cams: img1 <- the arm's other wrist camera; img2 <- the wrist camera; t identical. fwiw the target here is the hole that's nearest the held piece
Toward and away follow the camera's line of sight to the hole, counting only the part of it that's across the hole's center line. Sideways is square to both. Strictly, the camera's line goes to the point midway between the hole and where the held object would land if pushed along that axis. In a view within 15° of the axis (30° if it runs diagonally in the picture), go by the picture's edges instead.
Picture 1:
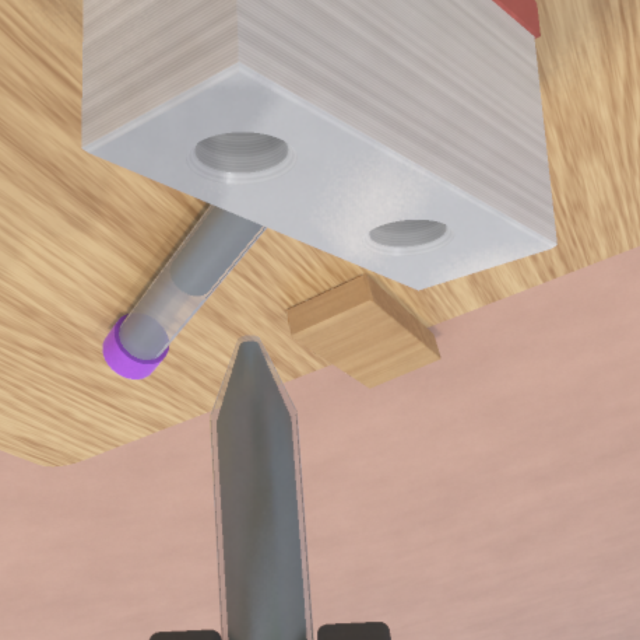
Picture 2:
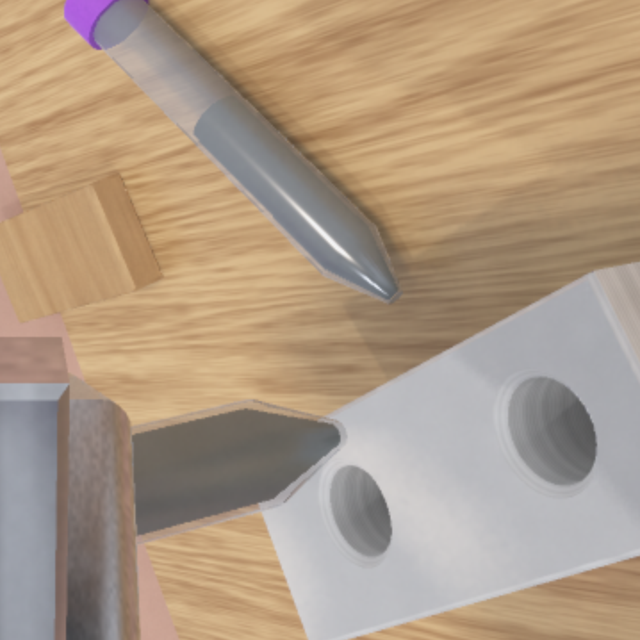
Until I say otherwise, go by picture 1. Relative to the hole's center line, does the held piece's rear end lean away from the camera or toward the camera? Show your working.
Tip at [248, 338]
30 mm back along its center line: [261, 546]
If it were straight, that would be at [255, 546]
The difference has a component of 0.8 px away from the camera
At about 0.82 px/mm, that's 0.8 / 0.82 = 1.0 mm
Its rear end leans asin(1.0 / 30) = 2° that way, so its tip points toward the camera
Answer: away

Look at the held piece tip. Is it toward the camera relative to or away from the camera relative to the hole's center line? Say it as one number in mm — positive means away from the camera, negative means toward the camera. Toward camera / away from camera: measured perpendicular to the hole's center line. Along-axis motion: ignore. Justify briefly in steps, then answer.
Picture 1: tip at [248, 338], hole at [241, 159]
Picture 2: tip at [338, 433], hole at [543, 432]
Let g be the gap along the axis, d the offset away from picture 1's camera, and s the offset to the right in picture 1
s ≈ 0.2 mm
In picture 1 it looks 25.2 mm out along the axis: 0.89 g + 0.46 d = 25.2
In picture 2 it looks -5.9 mm across the axis (down is positive): -0.61 d + 0.79 s = -5.9
Solving: g = 23.2 mm, d = 9.9 mm
Answer: 9.9

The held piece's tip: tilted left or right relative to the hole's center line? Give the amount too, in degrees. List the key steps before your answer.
Tip at [248, 338]
30 mm back along its center line: [261, 546]
If it were straight, that would be at [255, 546]
The difference has a component of 6.8 px right
At about 7.25 px/mm, that's 6.8 / 7.25 = 0.9 mm
Its rear end leans asin(0.9 / 30) = 2° that way, so its tip points left
Answer: 2° left
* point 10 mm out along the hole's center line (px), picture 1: [243, 225]
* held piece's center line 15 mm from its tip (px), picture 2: [234, 459]
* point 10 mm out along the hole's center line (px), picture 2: [482, 448]
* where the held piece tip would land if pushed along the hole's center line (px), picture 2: [480, 398]
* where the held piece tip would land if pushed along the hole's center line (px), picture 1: [244, 190]
